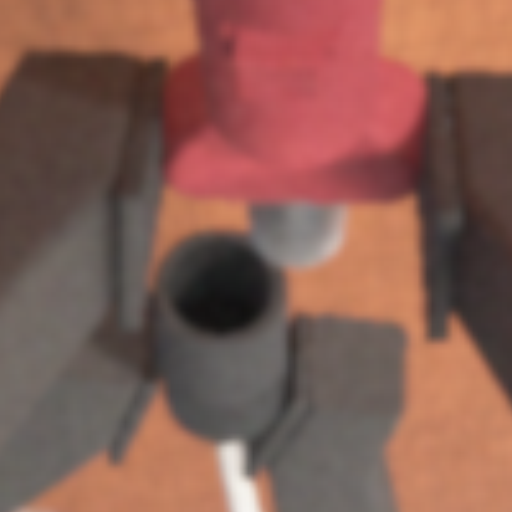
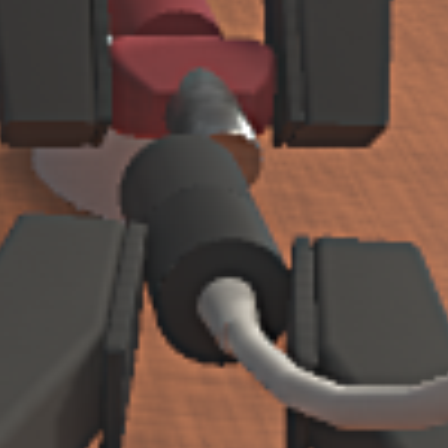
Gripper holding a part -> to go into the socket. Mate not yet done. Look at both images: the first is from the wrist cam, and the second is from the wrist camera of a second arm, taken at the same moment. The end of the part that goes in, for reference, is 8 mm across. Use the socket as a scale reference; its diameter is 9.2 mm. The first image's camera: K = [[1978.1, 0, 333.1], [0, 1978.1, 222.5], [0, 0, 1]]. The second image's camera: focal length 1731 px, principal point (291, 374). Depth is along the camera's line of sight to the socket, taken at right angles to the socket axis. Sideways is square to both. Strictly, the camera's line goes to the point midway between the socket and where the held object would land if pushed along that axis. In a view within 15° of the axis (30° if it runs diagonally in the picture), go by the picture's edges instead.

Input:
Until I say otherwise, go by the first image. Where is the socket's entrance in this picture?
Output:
(221, 287)
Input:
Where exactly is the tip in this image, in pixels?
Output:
(297, 222)
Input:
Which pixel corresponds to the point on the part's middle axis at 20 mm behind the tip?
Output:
(292, 124)
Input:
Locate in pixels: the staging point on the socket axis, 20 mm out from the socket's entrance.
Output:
(218, 181)
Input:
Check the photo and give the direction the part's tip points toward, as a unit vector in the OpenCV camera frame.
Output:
[0.00, 0.35, 0.94]
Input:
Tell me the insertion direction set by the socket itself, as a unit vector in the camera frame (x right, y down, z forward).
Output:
[-0.04, 0.43, 0.90]
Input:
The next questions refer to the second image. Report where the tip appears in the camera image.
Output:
(225, 166)
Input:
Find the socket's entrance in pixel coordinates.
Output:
(180, 190)
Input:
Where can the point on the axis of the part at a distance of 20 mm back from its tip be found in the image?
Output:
(187, 82)
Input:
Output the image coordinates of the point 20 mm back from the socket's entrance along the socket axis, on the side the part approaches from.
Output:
(150, 116)
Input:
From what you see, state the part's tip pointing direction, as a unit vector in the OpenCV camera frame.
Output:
[0.24, 0.55, -0.80]
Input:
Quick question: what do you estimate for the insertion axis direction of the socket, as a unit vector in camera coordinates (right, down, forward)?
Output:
[0.21, 0.48, -0.85]
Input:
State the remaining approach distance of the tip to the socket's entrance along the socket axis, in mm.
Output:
10.2 mm
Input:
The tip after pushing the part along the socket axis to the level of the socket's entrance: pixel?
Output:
(244, 206)
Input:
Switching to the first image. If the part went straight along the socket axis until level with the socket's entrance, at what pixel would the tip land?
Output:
(294, 274)
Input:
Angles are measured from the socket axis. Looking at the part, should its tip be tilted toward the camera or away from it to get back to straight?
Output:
toward
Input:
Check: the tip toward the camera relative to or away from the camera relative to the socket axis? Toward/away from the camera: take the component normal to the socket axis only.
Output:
Away
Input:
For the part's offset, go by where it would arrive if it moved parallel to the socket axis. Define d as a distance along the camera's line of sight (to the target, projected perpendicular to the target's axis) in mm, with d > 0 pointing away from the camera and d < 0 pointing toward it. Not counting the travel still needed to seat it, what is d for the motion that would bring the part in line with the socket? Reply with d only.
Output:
-1.3
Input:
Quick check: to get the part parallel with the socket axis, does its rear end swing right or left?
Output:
Right
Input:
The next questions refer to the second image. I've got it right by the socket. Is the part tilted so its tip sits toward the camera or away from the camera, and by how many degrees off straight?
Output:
Tip away from the camera, 5°
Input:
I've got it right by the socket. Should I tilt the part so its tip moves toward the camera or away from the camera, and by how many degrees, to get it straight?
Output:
Tip toward the camera, 5°
